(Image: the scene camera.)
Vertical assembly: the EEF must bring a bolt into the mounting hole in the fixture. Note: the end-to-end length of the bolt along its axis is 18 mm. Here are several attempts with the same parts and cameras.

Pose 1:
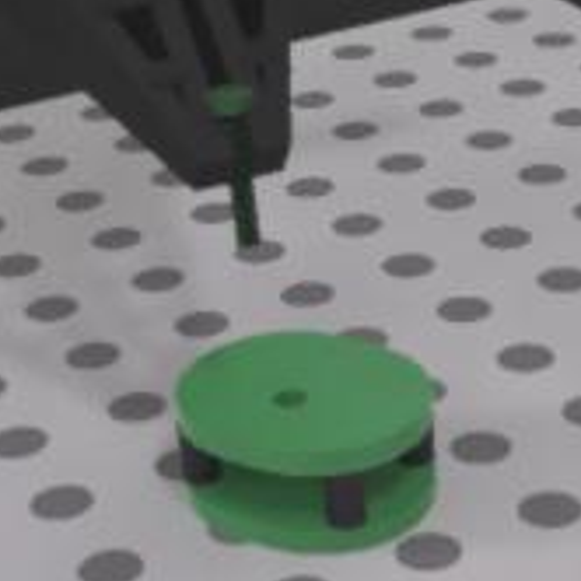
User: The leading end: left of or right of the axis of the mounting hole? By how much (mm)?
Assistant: 3.2 mm left
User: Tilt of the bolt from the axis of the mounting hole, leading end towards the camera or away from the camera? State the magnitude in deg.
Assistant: 6° towards
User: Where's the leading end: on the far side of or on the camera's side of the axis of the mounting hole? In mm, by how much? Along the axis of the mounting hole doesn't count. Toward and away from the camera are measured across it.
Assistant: 1.3 mm to the camera's side

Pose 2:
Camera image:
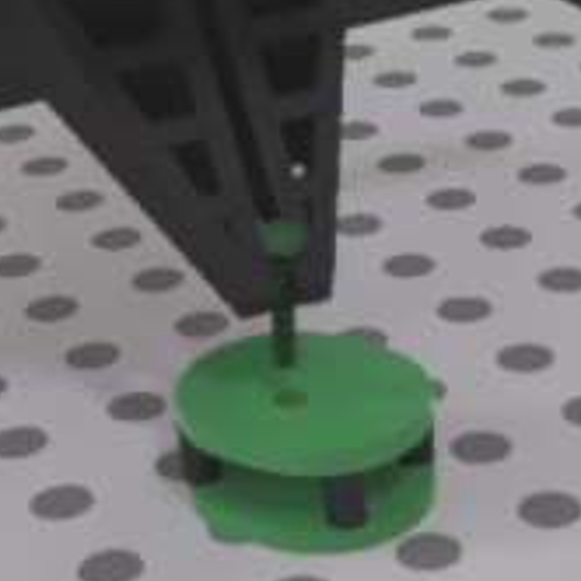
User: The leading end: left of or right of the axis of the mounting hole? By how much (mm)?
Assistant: 0.4 mm left
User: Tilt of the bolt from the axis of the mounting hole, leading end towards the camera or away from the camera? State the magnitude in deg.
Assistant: 1° away
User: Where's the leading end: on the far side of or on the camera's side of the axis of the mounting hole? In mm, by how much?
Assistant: 1.0 mm to the far side

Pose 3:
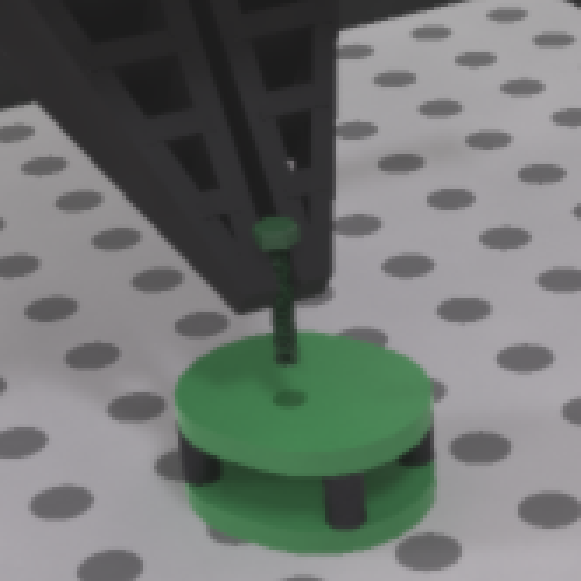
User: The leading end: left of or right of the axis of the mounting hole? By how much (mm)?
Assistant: 0.0 mm
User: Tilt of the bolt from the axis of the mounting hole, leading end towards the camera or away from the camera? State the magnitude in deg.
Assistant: 0°
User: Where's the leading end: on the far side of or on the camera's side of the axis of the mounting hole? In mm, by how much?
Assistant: 0.0 mm

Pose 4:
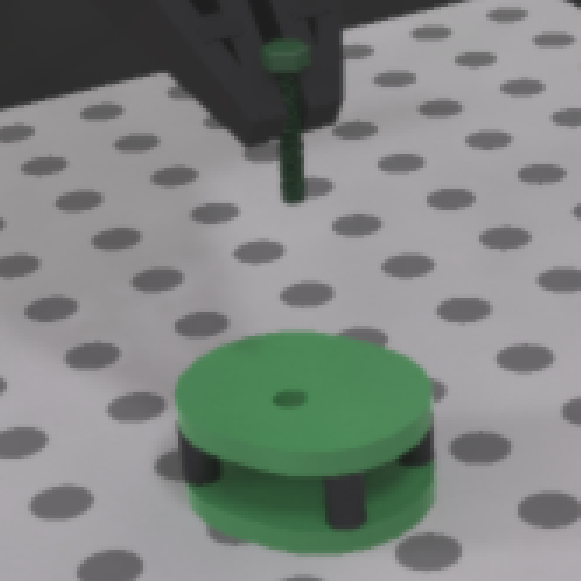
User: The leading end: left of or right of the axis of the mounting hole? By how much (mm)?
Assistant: 2.4 mm right
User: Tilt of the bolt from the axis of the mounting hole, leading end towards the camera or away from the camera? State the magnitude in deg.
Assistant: 0°
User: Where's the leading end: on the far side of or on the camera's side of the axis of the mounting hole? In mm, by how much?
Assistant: 1.3 mm to the camera's side

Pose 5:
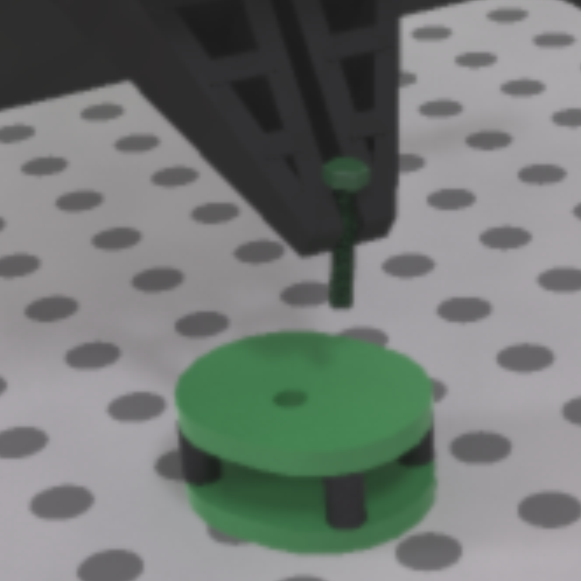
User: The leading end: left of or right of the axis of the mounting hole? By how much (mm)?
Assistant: 6.9 mm right
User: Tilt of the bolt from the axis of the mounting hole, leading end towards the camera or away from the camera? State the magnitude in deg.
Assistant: 0°
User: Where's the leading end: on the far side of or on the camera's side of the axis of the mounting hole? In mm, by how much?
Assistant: 2.7 mm to the far side
